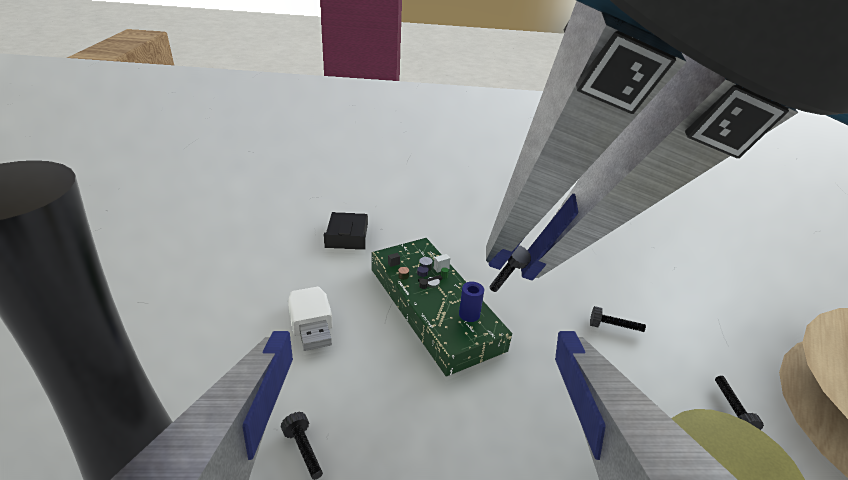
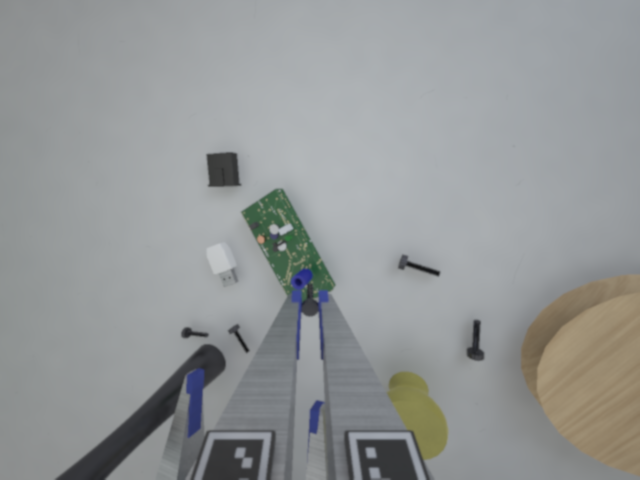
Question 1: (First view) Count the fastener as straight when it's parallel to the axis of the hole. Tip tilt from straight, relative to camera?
8° away from the camera.

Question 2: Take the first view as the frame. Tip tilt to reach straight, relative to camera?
8° toward the camera.

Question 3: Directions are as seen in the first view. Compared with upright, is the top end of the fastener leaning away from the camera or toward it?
toward

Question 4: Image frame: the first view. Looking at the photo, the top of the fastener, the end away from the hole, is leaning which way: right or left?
right

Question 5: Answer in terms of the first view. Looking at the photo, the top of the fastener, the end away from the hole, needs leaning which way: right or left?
left

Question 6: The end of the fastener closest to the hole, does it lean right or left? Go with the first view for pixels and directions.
It leans left.

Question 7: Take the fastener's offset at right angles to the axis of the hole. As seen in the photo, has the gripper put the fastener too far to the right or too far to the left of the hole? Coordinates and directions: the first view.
It has put it too far to the right.
